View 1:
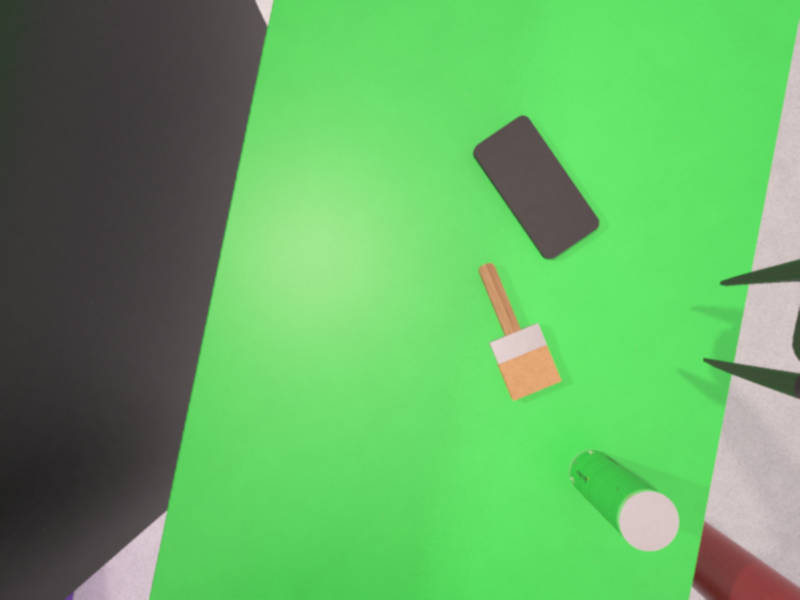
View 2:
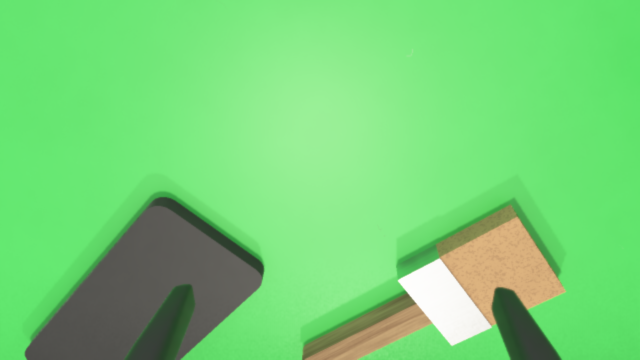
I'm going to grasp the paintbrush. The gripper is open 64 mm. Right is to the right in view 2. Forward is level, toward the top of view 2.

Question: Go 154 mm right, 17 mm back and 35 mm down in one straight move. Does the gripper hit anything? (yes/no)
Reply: yes
